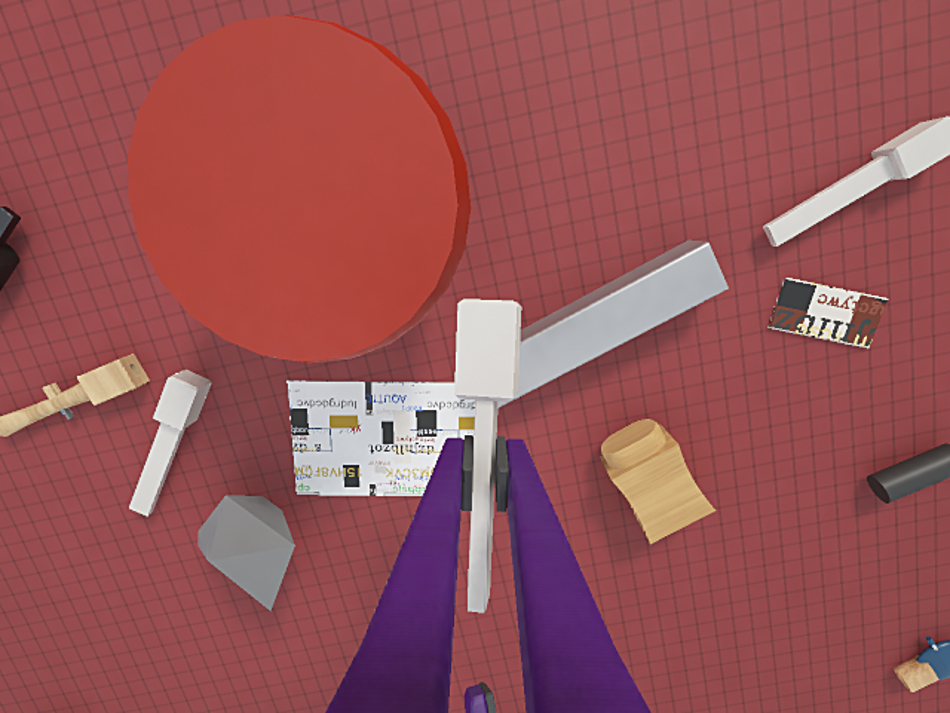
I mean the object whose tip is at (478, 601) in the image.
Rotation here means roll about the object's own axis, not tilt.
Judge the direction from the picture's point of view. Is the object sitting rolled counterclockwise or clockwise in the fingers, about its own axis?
Clockwise

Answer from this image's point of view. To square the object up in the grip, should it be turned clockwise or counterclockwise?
Counterclockwise
